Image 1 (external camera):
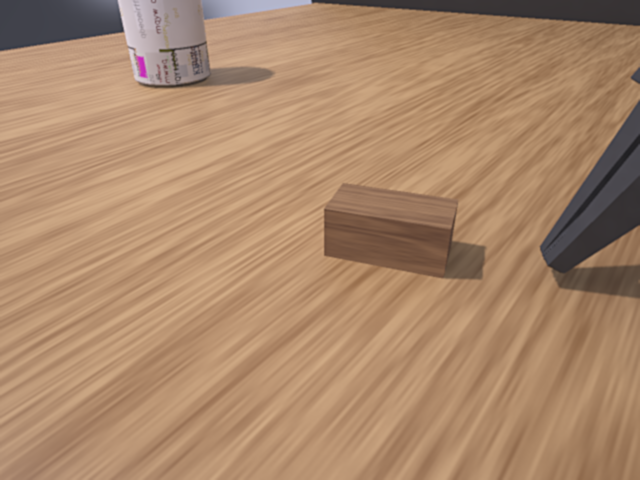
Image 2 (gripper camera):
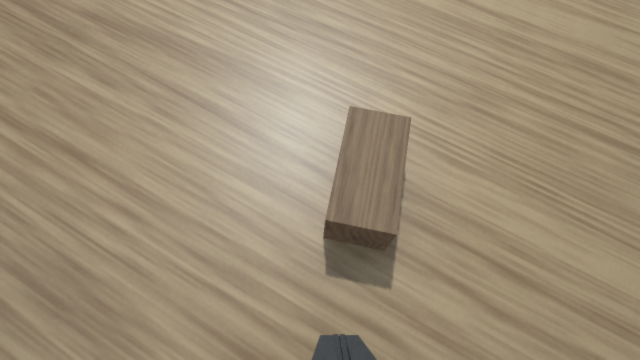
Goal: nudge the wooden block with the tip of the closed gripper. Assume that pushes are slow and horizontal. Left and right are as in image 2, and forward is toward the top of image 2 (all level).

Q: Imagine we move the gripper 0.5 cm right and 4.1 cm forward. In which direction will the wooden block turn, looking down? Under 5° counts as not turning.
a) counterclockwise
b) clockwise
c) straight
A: c

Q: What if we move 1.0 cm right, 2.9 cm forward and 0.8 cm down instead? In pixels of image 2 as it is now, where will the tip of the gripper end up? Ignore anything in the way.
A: [359, 265]
